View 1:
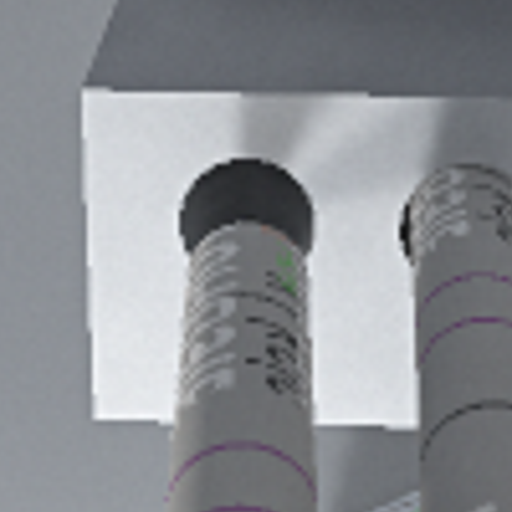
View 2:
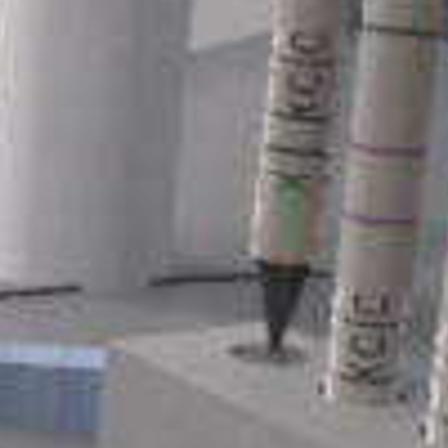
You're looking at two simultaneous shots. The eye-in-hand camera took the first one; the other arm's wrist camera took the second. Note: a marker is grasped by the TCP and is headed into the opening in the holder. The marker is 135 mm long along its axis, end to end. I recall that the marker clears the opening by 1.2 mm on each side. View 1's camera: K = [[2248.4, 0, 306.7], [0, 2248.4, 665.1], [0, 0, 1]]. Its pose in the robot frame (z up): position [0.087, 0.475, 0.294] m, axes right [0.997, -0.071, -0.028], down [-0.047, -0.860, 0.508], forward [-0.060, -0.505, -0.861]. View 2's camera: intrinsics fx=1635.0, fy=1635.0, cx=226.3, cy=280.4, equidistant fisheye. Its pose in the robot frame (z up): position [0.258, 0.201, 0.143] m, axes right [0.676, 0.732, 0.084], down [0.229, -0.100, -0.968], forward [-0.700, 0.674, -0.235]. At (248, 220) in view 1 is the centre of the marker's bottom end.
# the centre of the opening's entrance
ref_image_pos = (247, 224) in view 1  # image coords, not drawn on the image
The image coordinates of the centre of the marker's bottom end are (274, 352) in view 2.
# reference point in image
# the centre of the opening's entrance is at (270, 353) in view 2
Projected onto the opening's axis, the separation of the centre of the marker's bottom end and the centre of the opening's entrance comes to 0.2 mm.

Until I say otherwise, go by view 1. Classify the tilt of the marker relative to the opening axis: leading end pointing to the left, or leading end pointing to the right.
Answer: left
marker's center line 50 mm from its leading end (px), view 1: (244, 418)
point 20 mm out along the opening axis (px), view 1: (237, 293)
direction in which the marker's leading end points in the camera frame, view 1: [-0.01, -0.52, 0.86]
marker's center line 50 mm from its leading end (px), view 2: (307, 67)
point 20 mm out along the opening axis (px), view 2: (281, 241)
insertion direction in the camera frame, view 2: [-0.08, 0.97, 0.24]
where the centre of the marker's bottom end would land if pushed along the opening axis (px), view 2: (273, 353)
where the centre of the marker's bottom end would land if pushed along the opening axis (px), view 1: (249, 219)
